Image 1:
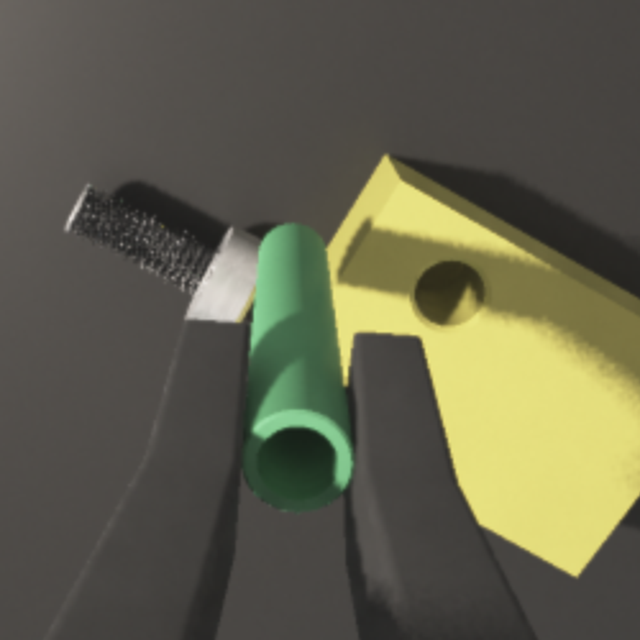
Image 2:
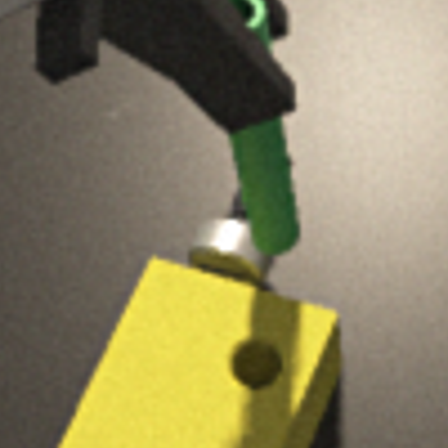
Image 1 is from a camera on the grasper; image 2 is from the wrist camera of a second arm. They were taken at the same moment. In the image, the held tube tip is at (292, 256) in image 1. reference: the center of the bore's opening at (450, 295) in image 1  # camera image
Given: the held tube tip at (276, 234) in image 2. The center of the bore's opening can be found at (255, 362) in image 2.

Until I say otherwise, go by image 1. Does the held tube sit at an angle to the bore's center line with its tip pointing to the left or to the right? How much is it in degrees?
Right, 1 deg

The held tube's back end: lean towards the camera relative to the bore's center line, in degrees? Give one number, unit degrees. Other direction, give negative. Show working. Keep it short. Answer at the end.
If it were straight, the held tube would be seen about 15° from end-on
It's seen about 16° from end-on
Its back end leans 16 - 15 = 1° further from the camera, so its tip points nearer to the camera
So: -1

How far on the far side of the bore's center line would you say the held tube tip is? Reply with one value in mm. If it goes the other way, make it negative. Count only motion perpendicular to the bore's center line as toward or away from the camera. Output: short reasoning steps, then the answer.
Image 1: tip at (292, 256), bore at (450, 295)
Image 2: tip at (276, 234), bore at (255, 362)
Let g be the gap along the axis, d the offset away from image 1's camera, and s the offset to the right in image 1
s ≈ -25.7 mm
In image 1 it looks -18.9 mm out along the axis: 0.33 g + 0.93 d + 0.17 s = -18.9
In image 2 it looks 30.7 mm out along the axis: 0.46 g - 0.21 d - 0.86 s = 30.7
Solving: g = 9.9 mm, d = -19.2 mm
So: -19.2
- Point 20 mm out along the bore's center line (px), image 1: (468, 328)
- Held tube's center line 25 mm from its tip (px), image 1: (293, 298)
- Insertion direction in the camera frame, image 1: [0.08, -0.26, 0.96]
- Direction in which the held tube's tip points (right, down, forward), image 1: [0.09, -0.28, 0.96]
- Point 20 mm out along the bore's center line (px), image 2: (247, 324)
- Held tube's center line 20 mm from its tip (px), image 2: (267, 189)
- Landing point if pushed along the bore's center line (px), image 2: (279, 254)
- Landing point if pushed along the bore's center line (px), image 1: (292, 243)
